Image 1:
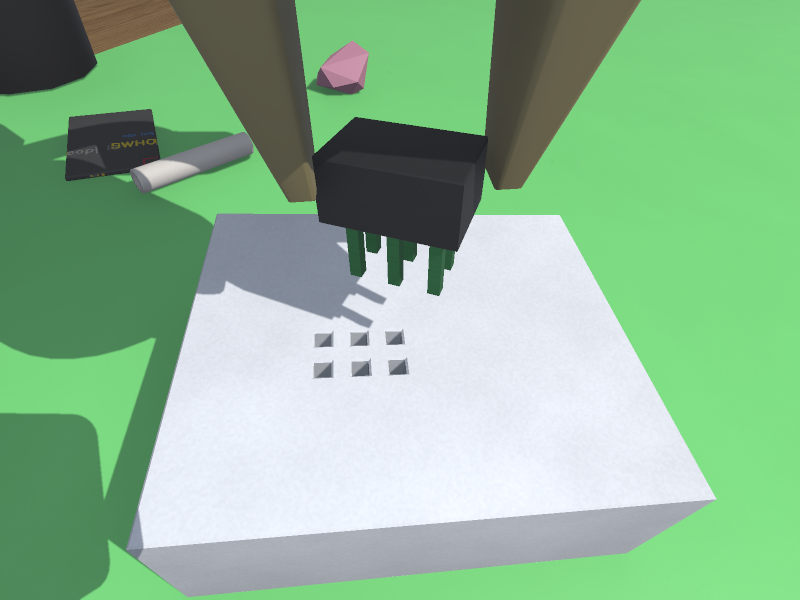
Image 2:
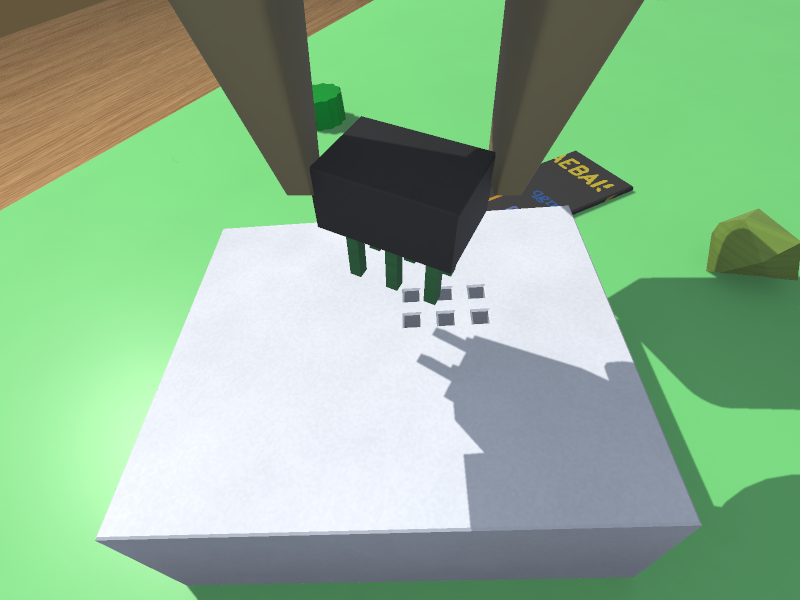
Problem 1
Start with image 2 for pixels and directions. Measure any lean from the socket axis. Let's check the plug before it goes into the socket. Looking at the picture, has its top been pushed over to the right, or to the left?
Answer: Right
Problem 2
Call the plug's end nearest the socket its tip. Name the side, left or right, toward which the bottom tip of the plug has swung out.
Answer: left
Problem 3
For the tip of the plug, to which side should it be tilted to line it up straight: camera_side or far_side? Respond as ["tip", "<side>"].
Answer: ["tip", "camera_side"]
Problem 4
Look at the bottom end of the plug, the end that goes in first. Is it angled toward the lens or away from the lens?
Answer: away
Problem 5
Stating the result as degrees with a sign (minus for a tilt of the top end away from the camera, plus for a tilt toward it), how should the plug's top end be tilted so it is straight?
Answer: -4°
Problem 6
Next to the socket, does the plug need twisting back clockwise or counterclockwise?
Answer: counterclockwise
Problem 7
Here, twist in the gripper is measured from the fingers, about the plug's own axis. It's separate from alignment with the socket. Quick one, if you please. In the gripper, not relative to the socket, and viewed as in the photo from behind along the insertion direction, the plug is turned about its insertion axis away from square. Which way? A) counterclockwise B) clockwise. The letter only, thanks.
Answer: B
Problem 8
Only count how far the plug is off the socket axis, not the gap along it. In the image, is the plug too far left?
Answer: Yes
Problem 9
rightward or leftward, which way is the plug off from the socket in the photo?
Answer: leftward
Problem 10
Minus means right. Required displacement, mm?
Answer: -9 mm
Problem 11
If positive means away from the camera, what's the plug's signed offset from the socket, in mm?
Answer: -7 mm
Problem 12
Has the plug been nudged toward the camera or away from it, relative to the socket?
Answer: Toward it
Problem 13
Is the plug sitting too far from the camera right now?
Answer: No
